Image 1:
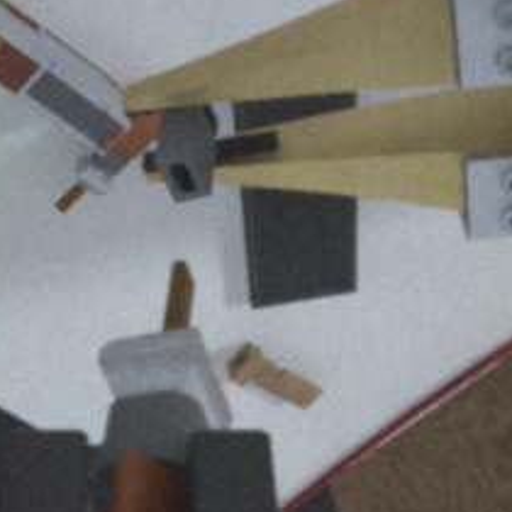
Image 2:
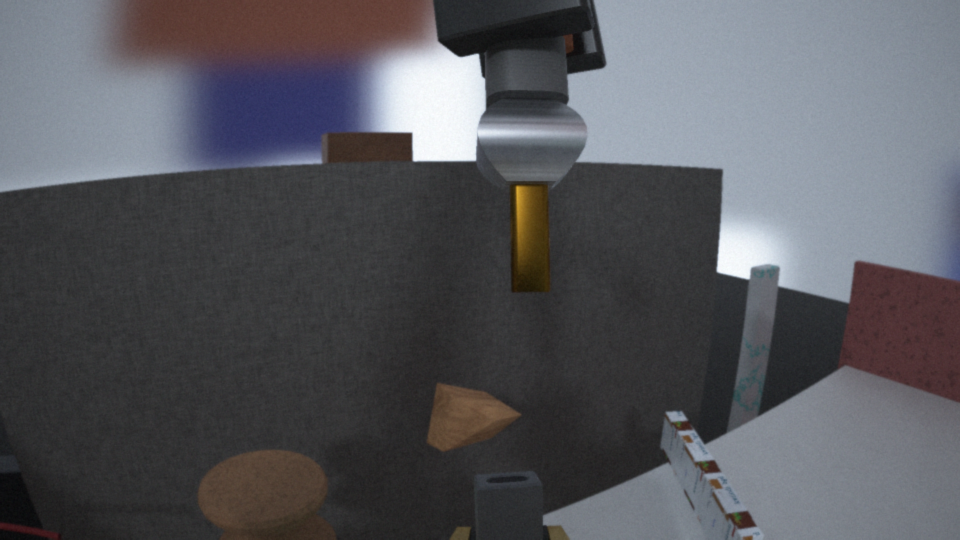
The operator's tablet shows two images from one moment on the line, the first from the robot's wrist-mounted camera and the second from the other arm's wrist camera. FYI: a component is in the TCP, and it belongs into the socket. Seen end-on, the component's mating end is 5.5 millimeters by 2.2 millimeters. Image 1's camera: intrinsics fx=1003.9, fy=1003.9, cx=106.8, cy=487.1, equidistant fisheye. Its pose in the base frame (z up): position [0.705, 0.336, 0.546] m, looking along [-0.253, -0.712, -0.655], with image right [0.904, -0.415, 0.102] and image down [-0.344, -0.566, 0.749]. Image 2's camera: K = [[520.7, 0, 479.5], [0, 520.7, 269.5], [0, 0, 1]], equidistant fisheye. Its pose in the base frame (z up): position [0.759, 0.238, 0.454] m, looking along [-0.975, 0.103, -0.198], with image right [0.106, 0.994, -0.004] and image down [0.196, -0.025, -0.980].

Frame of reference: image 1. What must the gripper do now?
Roll the component 3° counterclockwise, as seen from its rear end. Move the component 2 mm left and 5 mm away from the camera. Then guide it straight in.
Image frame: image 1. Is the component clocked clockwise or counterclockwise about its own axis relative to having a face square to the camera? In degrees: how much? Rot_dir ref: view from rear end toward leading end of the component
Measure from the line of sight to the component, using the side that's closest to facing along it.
Counterclockwise, 24°
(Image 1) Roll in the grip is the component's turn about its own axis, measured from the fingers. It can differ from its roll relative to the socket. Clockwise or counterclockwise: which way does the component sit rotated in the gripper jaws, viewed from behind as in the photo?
Counterclockwise
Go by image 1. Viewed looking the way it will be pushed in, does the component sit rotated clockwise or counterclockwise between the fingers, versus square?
counterclockwise
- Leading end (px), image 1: [183, 274]
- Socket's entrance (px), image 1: [182, 178]
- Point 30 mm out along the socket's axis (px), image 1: [165, 308]
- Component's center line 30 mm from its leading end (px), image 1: [158, 443]
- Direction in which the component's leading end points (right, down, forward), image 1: [0.15, -0.80, 0.58]
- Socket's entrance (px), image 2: [507, 478]
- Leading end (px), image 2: [531, 292]
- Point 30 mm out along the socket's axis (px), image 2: [501, 278]
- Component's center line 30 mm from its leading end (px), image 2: [525, 88]
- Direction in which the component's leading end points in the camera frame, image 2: [0.01, 1.00, -0.07]
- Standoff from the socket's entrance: 28 mm
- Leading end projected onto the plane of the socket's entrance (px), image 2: [535, 485]
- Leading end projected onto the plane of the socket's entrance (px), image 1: [197, 156]
